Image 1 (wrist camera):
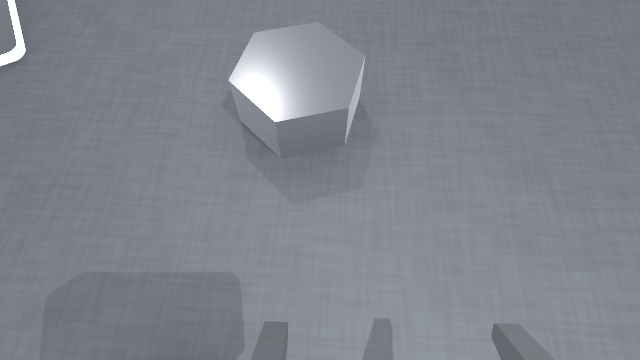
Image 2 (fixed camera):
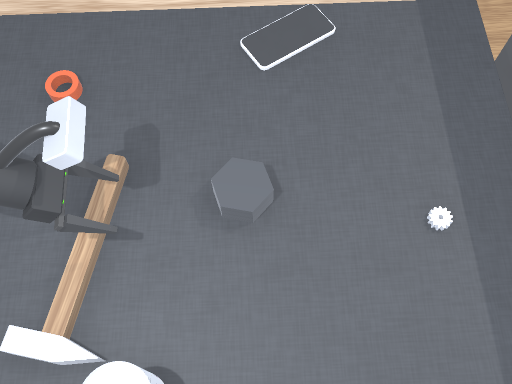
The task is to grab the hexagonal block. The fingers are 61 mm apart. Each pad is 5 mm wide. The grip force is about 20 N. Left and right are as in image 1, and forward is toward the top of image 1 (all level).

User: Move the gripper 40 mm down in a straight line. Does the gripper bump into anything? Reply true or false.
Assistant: false
